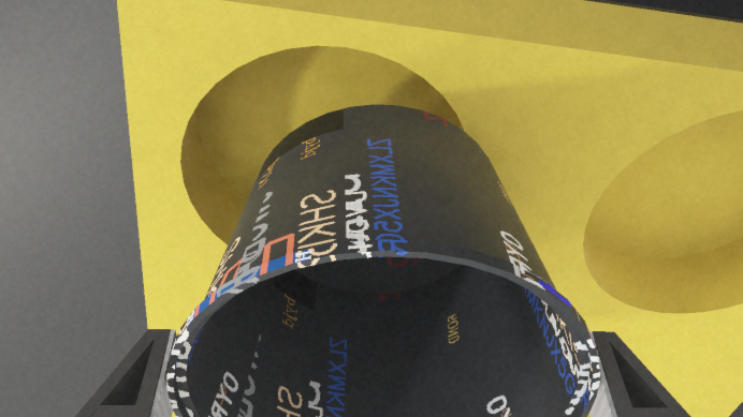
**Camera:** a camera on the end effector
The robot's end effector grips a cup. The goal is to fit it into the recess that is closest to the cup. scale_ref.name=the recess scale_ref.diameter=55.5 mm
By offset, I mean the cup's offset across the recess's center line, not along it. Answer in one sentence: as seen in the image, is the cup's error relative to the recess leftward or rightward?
Its error is rightward.
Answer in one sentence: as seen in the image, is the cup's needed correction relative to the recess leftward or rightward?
Its needed correction is leftward.
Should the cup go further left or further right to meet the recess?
left
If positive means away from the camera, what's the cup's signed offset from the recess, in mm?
+6.3 mm
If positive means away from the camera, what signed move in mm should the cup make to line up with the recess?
-6.3 mm
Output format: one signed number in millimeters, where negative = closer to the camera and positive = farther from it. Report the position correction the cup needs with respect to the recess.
-6.3
